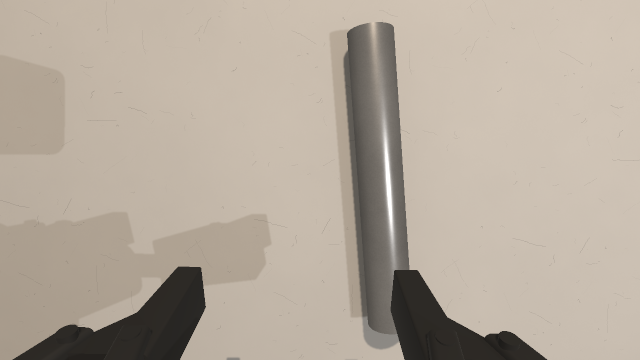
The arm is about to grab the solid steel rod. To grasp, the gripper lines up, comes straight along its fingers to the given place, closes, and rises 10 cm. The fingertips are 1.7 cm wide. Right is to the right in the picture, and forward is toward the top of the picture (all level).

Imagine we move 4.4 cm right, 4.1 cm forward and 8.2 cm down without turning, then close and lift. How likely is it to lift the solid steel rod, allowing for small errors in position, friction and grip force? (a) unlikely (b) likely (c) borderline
c

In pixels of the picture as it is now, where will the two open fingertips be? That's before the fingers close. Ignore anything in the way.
[327, 165] and [438, 166]

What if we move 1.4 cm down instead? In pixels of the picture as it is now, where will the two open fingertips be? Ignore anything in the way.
[216, 273] and [384, 276]

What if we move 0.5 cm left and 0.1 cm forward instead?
[189, 284] and [378, 286]

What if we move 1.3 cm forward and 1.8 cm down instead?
[219, 237] and [382, 239]

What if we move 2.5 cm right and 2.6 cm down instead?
[284, 264] and [438, 266]

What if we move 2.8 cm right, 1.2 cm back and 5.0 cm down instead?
[297, 271] and [427, 273]

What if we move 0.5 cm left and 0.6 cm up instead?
[181, 295] and [380, 298]

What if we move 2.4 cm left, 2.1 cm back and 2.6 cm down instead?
[168, 314] and [321, 317]
